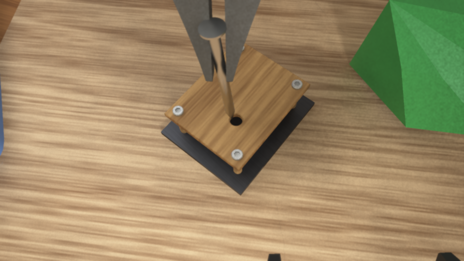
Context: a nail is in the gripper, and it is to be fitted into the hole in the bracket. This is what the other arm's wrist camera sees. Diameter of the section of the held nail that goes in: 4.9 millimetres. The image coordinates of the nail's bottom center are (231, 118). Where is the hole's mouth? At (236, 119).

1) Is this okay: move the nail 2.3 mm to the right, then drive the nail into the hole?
Not yet. Tilt the nail's tail end 5 degrees to the right and 5 degrees nearer to the camera, pivoting on its bottom. Then make that move, and guide it straight in.
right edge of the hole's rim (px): (242, 119)
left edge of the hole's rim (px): (229, 120)
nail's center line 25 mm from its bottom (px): (225, 90)
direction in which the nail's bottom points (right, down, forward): [0.11, 0.49, 0.86]
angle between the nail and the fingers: 24 degrees
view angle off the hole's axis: 27 degrees
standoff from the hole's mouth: 1.6 mm
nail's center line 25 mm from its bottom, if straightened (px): (230, 94)
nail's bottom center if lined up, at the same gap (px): (236, 118)
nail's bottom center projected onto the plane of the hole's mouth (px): (231, 119)
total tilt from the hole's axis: 7 degrees
